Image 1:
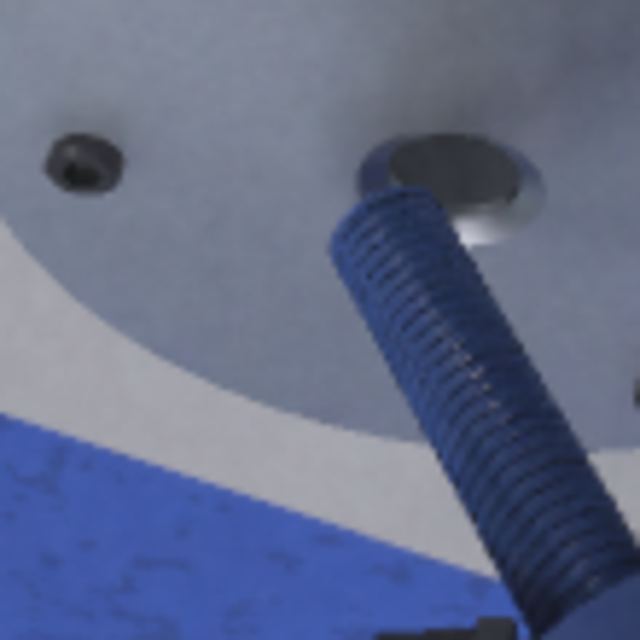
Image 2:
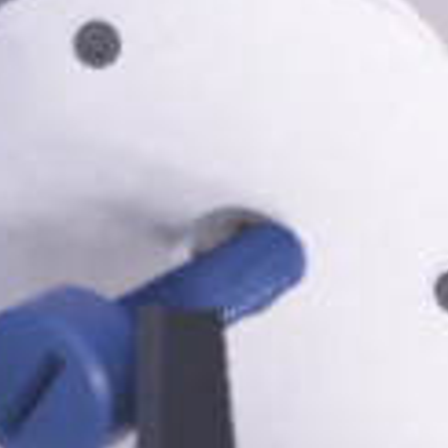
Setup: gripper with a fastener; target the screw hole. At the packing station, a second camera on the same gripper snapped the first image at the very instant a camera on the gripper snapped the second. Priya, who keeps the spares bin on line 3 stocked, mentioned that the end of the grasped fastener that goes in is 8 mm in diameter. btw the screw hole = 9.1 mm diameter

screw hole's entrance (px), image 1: (451, 189)
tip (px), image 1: (383, 226)
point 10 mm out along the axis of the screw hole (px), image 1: (431, 315)
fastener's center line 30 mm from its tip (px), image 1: (581, 582)
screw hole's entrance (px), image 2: (233, 263)
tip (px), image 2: (276, 255)
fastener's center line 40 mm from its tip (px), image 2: (49, 384)
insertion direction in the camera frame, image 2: [-0.04, -0.27, 0.96]
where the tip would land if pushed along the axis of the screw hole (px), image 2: (275, 250)
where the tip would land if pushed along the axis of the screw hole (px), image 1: (388, 202)
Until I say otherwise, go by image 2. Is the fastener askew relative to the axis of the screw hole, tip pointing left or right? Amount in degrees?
right, 31°
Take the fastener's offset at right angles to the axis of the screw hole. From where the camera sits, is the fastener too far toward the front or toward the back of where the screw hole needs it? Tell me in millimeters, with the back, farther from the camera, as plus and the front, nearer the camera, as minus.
-1 mm
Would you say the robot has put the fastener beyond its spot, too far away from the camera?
No
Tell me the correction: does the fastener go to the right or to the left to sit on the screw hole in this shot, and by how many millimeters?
To the left, 5 millimeters
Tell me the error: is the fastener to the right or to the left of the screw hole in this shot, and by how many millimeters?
To the right, 5 millimeters
